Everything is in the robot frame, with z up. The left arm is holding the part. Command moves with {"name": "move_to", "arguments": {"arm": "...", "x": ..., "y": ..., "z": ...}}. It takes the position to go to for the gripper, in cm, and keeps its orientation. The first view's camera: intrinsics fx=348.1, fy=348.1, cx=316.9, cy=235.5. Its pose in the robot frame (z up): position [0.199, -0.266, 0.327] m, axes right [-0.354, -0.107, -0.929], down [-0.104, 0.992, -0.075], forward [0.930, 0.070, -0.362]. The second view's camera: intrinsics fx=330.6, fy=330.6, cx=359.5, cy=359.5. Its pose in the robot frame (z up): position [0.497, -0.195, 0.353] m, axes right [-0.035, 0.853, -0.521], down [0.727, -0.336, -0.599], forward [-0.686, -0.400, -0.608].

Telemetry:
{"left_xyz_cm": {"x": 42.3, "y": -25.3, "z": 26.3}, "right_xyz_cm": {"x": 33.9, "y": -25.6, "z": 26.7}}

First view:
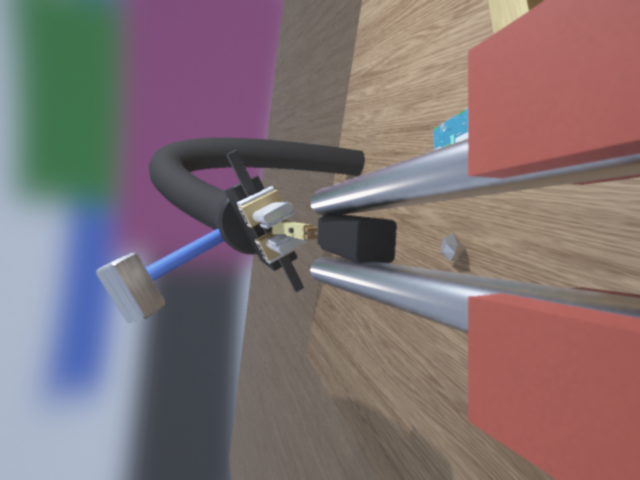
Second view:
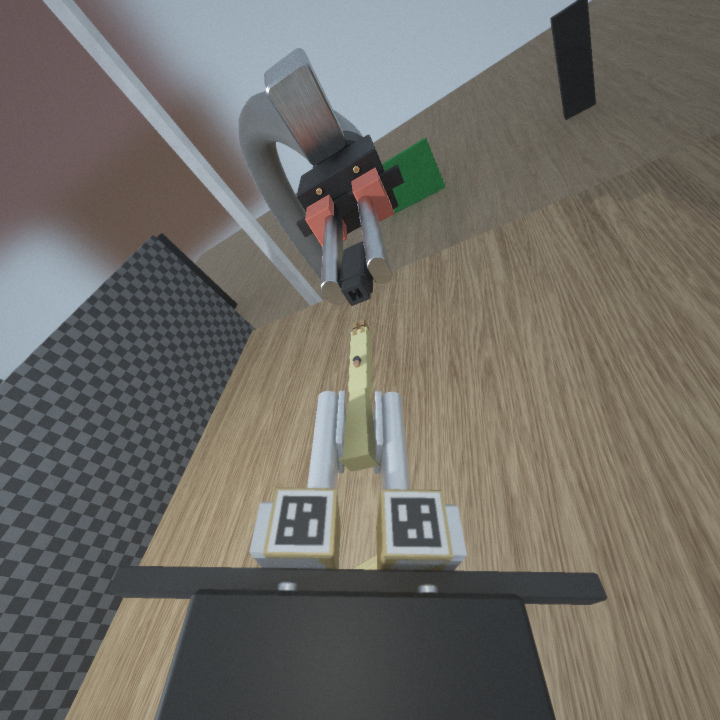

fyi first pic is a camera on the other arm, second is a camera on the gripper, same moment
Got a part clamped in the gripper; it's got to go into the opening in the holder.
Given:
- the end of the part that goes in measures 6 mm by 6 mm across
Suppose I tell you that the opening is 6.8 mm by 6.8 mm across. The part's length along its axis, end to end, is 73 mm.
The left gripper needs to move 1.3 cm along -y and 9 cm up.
{"name": "move_to", "arguments": {"arm": "left", "x": 42.3, "y": -26.6, "z": 35.3}}
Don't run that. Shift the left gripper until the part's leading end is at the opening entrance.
{"name": "move_to", "arguments": {"arm": "left", "x": 39.7, "y": -25.7, "z": 26.4}}
